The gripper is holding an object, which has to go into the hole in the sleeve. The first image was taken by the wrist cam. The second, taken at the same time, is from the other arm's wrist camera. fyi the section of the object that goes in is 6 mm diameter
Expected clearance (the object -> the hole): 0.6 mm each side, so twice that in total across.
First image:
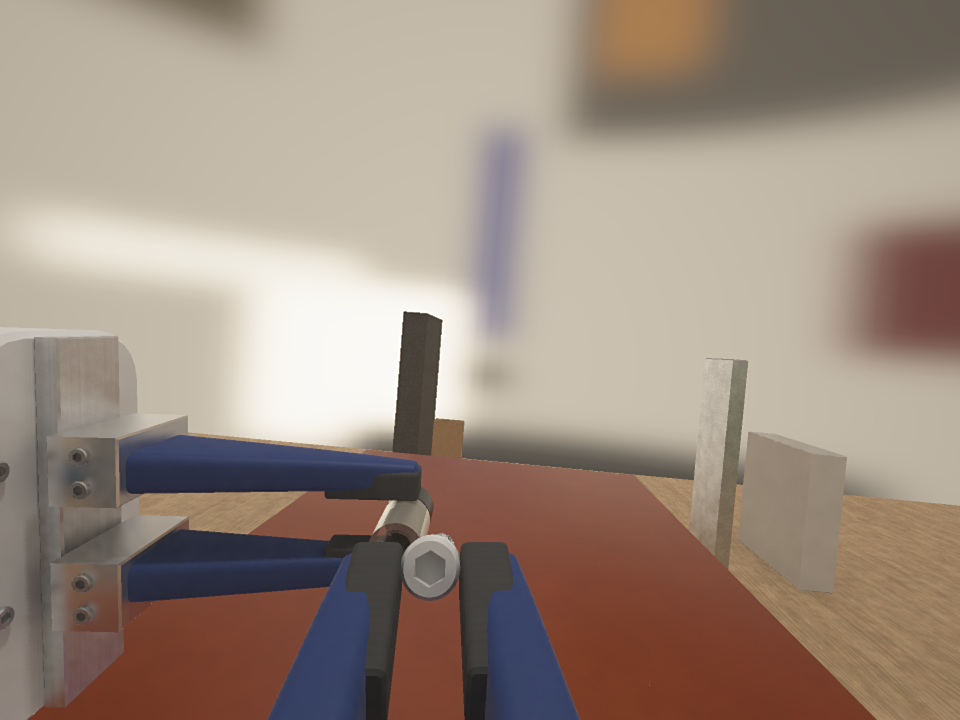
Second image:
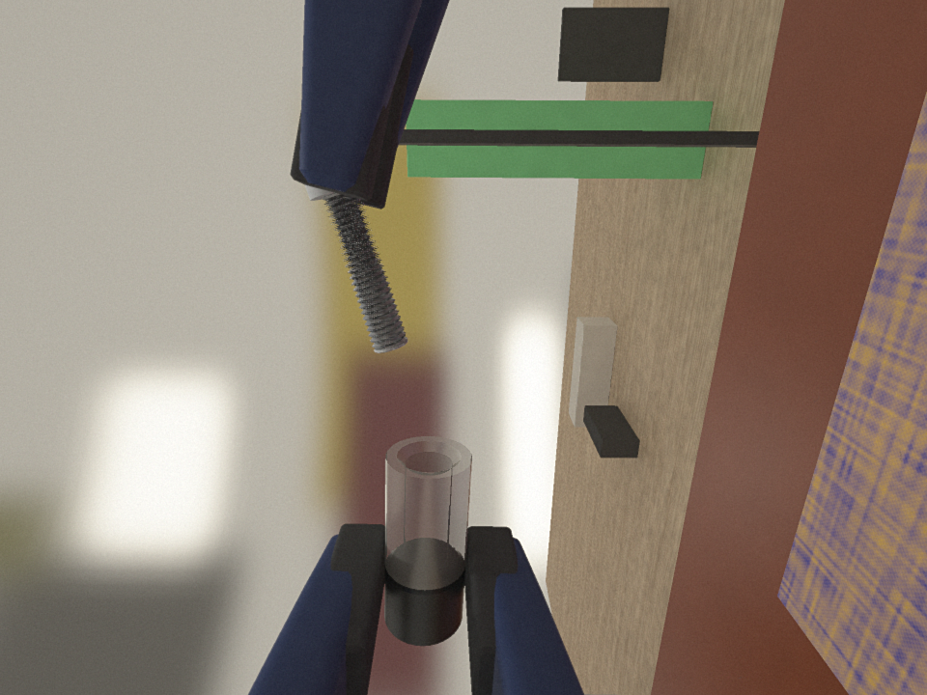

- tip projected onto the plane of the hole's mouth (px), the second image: (390, 421)

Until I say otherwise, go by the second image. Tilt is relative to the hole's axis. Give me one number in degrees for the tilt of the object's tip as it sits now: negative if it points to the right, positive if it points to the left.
-18.3°

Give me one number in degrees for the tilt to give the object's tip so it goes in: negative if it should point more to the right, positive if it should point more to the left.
+18.3°
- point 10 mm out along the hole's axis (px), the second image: (431, 393)

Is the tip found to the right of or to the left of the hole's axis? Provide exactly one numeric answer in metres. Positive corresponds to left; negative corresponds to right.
0.0063
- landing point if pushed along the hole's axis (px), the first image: (444, 522)

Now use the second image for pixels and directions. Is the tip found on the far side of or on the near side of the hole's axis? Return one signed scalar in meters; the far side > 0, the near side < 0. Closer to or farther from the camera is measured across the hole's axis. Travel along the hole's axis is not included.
0.0119

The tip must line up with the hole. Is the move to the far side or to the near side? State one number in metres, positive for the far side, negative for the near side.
-0.0119
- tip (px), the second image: (391, 346)
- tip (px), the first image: (440, 547)
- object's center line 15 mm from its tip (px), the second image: (362, 257)
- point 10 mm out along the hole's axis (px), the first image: (387, 570)
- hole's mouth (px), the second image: (429, 455)
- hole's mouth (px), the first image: (395, 549)
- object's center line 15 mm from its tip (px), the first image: (435, 557)
